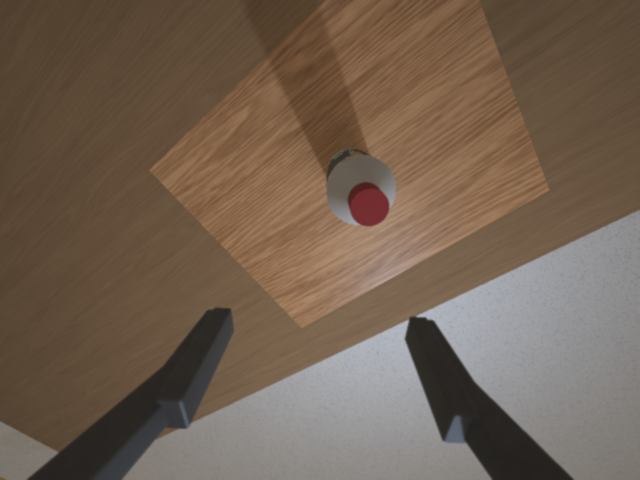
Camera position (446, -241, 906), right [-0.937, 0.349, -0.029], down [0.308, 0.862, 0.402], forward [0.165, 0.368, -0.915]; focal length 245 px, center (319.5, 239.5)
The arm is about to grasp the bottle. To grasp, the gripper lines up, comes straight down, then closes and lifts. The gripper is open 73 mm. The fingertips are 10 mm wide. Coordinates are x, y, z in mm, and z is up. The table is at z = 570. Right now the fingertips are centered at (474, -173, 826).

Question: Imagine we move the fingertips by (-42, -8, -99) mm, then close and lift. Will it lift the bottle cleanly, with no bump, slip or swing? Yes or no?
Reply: Yes
